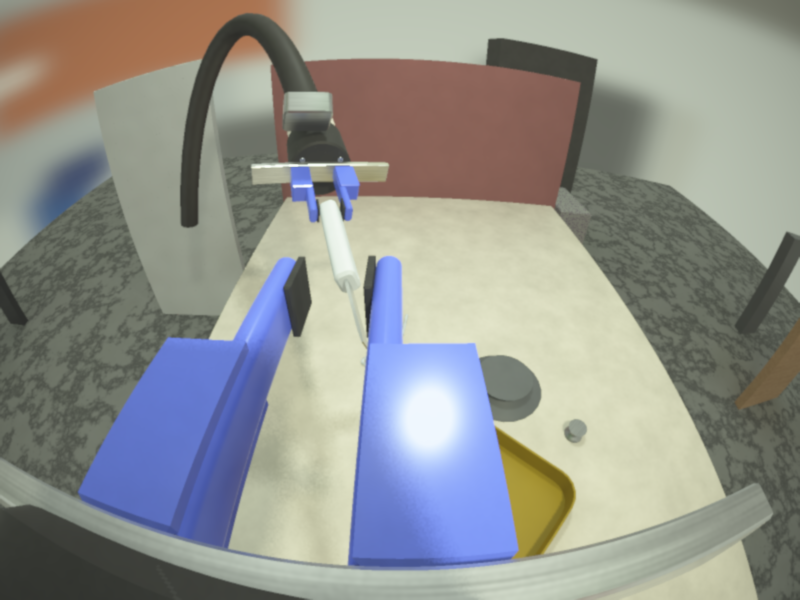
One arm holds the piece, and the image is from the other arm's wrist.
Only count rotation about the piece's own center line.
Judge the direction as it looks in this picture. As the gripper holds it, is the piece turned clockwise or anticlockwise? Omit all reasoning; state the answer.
Anticlockwise
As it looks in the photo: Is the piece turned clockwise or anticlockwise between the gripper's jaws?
Anticlockwise
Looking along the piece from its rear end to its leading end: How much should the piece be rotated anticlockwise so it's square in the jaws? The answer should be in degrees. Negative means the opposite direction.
25.8
